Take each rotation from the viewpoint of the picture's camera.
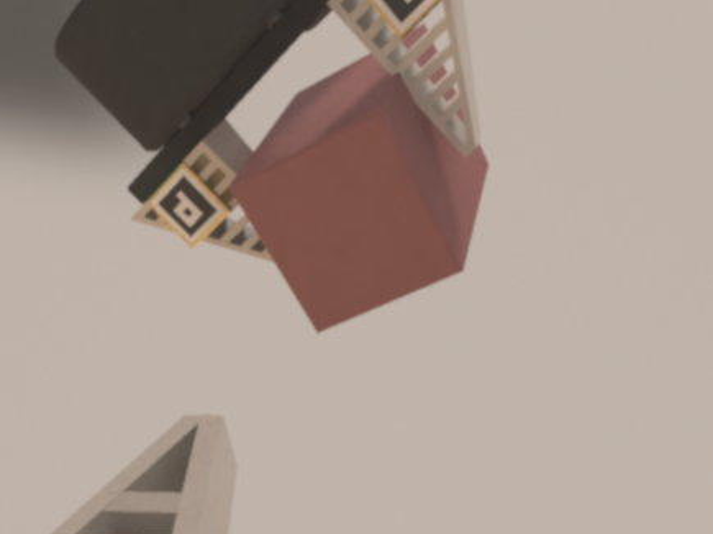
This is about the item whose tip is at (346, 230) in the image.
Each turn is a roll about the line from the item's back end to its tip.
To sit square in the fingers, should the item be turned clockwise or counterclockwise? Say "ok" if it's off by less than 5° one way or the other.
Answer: counterclockwise

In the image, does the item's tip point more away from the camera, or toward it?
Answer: toward
